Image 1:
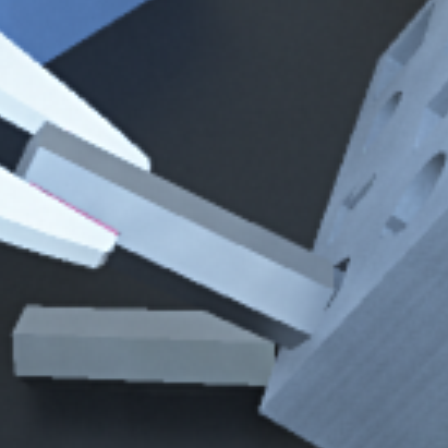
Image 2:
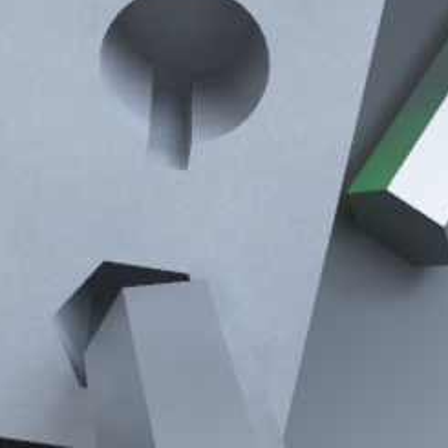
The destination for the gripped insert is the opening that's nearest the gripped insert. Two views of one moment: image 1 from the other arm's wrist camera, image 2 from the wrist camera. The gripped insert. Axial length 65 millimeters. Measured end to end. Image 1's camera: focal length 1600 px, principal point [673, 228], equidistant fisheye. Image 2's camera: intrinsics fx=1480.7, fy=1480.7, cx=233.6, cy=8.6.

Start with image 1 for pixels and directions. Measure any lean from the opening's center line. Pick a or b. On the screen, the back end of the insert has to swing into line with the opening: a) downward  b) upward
b
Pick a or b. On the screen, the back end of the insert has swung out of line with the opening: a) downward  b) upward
a
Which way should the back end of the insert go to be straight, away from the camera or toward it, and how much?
Away from the camera, 6.7 degrees.
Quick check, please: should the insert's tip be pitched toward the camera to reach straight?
Yes
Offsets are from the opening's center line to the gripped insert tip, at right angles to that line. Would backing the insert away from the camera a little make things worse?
No
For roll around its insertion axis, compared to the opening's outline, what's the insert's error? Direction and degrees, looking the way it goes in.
Counterclockwise 11.4°
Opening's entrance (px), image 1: [323, 297]
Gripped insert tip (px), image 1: [311, 306]
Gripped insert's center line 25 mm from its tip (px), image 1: [203, 255]
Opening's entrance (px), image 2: [133, 331]
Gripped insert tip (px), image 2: [166, 346]
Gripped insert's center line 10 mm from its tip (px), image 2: [178, 395]
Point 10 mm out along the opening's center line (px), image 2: [130, 377]
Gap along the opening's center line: 1.7 mm
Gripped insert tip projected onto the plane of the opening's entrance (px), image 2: [166, 338]
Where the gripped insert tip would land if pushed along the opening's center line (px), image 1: [318, 310]
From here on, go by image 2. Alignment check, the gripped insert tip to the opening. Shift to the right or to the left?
Left
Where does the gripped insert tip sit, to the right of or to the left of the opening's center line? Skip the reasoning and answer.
Right
